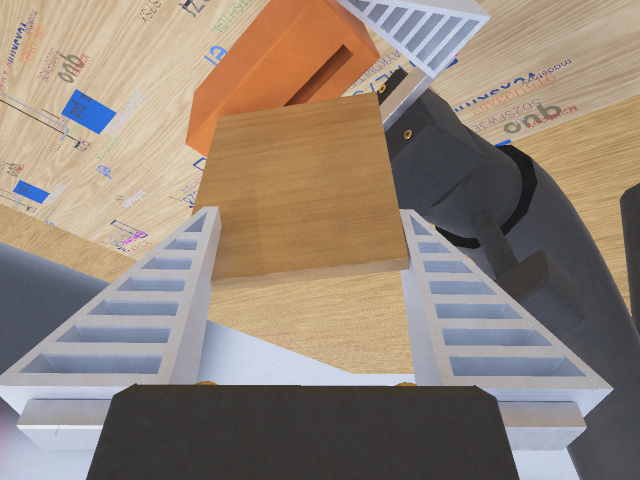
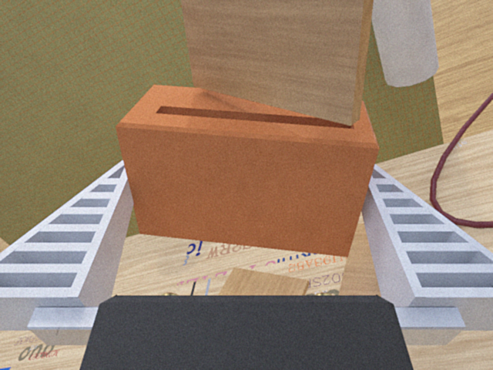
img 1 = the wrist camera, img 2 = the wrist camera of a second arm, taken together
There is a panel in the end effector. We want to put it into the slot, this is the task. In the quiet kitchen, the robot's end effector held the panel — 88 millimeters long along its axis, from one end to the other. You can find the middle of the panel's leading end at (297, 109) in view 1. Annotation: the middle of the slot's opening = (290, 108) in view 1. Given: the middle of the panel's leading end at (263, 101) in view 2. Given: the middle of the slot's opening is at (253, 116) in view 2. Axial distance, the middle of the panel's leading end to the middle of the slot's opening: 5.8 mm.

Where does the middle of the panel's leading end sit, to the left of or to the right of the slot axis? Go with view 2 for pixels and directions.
right
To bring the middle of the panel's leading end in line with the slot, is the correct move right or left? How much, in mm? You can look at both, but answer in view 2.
3 mm left
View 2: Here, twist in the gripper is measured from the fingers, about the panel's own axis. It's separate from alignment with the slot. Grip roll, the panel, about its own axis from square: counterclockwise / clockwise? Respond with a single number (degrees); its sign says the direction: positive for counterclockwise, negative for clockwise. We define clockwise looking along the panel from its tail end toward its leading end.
11
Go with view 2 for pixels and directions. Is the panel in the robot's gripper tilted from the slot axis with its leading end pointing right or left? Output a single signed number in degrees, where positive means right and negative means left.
5
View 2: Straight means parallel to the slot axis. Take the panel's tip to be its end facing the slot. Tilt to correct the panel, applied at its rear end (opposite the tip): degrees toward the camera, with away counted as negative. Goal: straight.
4°
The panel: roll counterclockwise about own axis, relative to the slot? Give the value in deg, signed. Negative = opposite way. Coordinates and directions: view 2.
-35
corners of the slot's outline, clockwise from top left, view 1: (343, 44), (353, 54), (246, 162), (235, 155)
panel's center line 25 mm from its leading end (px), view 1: (295, 145)
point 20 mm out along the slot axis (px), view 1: (294, 133)
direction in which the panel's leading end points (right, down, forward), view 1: [-0.01, -0.72, 0.70]
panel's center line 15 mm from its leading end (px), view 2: (261, 53)
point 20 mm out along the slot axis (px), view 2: (255, 56)
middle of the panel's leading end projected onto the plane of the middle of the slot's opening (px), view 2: (262, 117)
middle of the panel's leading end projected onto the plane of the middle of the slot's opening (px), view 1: (296, 102)
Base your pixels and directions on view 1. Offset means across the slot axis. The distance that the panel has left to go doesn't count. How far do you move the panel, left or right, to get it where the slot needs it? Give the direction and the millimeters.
2 mm left
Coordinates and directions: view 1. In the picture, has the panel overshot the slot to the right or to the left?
It has overshot to the right.
